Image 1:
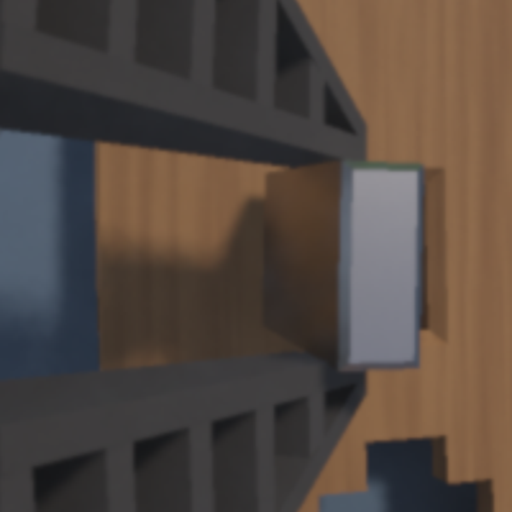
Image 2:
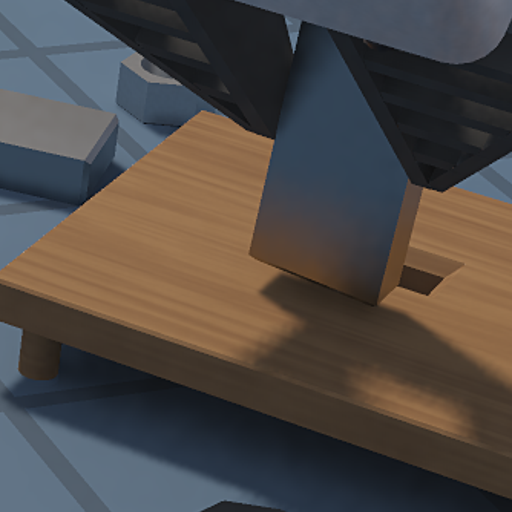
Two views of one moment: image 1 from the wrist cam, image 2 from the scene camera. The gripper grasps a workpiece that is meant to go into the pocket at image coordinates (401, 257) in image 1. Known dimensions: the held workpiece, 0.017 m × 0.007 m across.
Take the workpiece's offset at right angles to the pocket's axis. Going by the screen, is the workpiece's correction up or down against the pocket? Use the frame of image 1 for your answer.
The correction is down on the screen.

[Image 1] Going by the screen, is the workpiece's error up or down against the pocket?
The error is up on the screen.

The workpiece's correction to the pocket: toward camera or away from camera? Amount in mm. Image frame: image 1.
Away from camera, 13.8 mm.

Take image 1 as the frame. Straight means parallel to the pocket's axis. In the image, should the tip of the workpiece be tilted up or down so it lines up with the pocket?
down

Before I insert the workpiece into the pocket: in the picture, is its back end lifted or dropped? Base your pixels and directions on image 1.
Dropped

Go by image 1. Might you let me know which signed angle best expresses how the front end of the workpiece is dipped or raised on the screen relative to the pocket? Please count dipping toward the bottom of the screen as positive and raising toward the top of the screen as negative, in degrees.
-4°
